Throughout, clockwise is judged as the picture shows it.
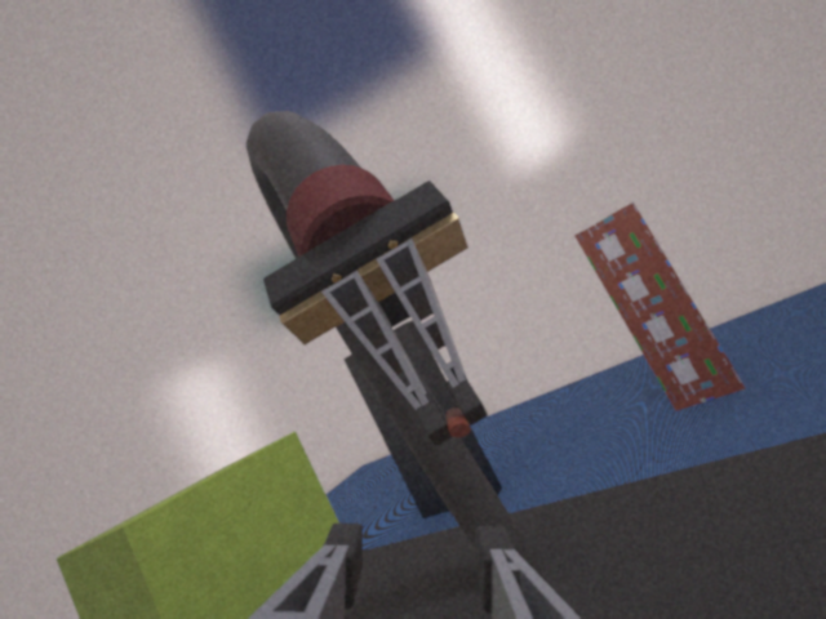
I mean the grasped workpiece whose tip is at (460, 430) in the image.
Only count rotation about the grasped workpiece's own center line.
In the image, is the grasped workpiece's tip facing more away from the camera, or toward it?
Toward
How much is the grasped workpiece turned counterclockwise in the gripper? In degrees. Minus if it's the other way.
-17
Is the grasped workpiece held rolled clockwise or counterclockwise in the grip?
Clockwise
